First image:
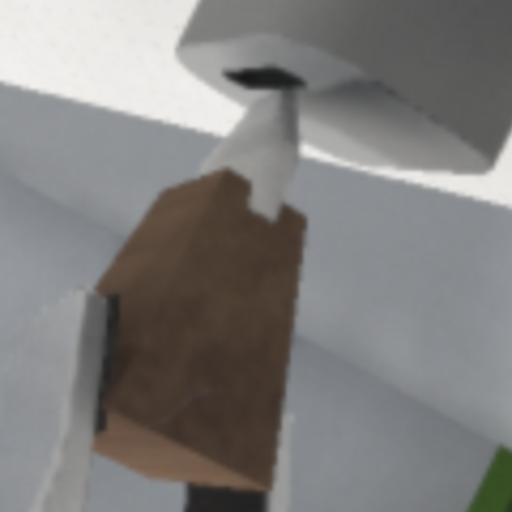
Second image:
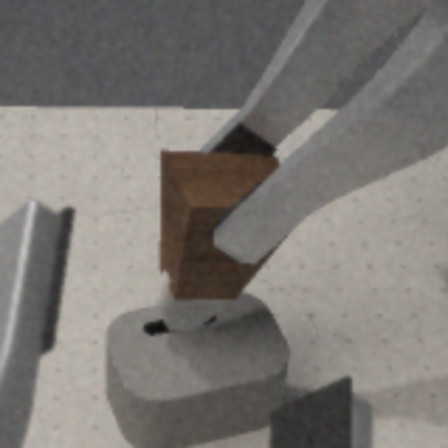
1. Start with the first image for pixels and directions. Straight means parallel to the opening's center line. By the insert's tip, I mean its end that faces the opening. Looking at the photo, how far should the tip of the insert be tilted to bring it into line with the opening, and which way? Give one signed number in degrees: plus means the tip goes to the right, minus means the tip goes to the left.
4°

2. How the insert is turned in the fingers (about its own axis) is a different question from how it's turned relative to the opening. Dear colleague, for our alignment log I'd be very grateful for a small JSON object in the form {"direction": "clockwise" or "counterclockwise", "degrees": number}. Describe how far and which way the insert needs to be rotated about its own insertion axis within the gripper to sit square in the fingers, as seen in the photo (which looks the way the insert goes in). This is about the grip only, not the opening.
{"direction": "clockwise", "degrees": 10}

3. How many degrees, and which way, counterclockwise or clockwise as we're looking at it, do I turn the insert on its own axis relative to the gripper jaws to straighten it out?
10 degrees clockwise

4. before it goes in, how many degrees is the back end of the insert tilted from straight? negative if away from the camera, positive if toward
+14°

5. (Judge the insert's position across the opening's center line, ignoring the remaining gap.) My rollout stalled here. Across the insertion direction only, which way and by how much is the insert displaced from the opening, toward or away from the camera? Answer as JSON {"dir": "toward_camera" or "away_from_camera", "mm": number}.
{"dir": "away_from_camera", "mm": 1.3}

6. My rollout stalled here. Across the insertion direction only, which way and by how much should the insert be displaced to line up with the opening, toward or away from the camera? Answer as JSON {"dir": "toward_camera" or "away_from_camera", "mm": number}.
{"dir": "toward_camera", "mm": 1.3}

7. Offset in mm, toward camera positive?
-1.3 mm

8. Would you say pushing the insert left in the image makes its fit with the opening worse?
No

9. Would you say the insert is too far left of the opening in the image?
No
